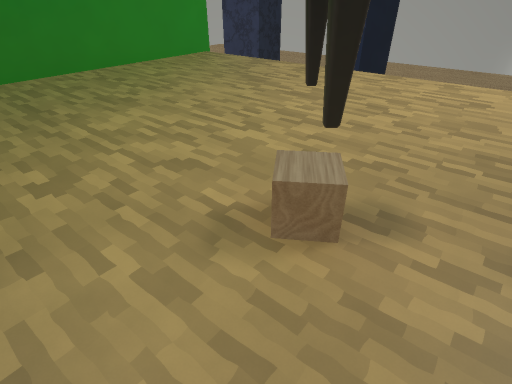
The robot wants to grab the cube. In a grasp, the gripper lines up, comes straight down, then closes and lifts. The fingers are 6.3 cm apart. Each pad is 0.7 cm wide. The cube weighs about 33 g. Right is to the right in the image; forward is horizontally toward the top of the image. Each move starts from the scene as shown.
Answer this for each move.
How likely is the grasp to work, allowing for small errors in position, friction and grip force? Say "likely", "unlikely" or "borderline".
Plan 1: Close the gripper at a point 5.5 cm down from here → likely
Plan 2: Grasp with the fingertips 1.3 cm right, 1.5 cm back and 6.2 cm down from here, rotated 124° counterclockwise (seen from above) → unlikely
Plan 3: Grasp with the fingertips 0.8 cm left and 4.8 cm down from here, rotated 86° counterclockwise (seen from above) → likely
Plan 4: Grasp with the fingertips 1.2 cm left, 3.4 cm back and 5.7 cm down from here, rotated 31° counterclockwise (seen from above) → unlikely
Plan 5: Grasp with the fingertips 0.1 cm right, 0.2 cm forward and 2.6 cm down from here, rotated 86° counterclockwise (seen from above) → unlikely
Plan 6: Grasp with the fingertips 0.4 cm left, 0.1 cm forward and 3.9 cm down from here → likely
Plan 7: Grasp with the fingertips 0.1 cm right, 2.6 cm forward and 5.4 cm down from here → unlikely
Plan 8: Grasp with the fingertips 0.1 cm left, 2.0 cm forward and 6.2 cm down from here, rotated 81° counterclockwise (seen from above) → borderline
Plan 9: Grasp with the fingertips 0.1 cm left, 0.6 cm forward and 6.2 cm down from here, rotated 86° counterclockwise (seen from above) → likely
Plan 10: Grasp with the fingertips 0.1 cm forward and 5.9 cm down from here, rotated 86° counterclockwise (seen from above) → likely
